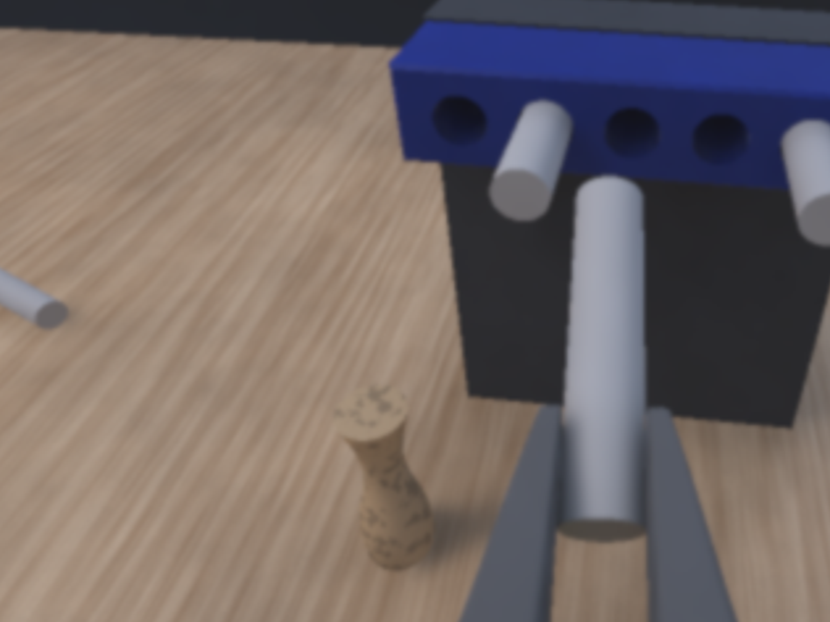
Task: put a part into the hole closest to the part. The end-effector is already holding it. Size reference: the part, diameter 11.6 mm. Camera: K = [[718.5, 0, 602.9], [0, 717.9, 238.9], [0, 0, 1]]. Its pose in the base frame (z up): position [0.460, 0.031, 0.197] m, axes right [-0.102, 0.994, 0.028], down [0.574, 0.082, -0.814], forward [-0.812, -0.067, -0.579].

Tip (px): (609, 199)
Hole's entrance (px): (632, 133)
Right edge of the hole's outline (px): (660, 138)
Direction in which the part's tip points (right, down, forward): [0.02, -0.80, 0.60]
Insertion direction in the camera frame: [0.10, -0.57, 0.81]
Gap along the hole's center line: 35.7 mm
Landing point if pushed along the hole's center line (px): (625, 112)
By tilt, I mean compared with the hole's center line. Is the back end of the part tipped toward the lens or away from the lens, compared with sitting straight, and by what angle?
Away from the lens, 17.2°
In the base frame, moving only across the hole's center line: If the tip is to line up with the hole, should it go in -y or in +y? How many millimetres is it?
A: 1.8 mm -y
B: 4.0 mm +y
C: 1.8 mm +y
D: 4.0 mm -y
C
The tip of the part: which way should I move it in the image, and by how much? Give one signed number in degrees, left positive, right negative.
-6.4°
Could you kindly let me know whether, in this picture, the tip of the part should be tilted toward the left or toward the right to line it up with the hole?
The tip should be tilted toward the right.
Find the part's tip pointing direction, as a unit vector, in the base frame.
[-0.95, -0.08, 0.30]
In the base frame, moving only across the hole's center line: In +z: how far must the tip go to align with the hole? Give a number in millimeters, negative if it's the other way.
-5.0
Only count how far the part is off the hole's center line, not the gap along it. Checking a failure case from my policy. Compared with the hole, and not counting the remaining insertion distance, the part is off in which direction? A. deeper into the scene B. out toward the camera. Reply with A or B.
B
